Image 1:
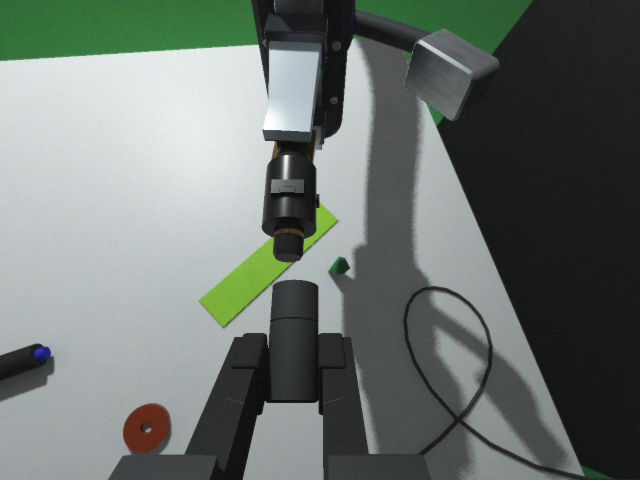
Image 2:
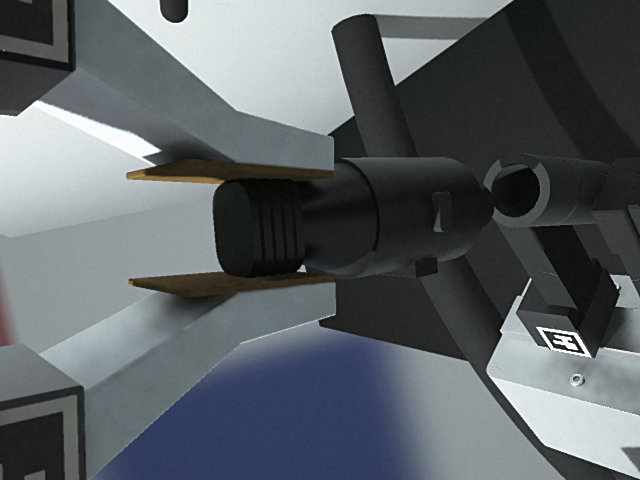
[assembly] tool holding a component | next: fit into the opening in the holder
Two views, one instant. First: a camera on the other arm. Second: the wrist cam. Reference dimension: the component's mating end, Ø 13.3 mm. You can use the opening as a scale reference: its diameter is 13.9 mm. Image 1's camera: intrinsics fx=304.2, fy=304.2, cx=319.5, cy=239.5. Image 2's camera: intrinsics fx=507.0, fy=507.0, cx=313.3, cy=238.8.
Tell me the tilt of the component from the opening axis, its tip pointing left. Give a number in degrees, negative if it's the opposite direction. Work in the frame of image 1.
0
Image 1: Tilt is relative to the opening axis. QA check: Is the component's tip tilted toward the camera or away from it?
The tip is tilted 3° away from the camera.
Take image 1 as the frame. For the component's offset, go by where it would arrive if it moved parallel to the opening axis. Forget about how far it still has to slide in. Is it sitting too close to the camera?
Yes
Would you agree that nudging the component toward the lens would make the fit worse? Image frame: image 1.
Yes
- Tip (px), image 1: (287, 258)
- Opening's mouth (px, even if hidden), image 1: (295, 287)
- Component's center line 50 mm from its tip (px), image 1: (292, 163)
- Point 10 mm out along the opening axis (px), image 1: (296, 265)
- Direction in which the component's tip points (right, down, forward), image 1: [0.00, 0.91, -0.40]
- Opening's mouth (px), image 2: (514, 190)
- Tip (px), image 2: (475, 205)
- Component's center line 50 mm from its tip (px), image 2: (318, 221)
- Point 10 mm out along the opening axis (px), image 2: (491, 189)
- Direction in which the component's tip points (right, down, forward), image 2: [0.80, -0.10, 0.59]
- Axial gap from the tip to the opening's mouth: 12.0 mm
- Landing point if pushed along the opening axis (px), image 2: (502, 205)
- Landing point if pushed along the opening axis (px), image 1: (286, 284)
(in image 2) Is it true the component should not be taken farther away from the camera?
Yes
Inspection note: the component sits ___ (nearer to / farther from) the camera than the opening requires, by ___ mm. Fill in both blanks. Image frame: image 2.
Farther from, 3.2 mm
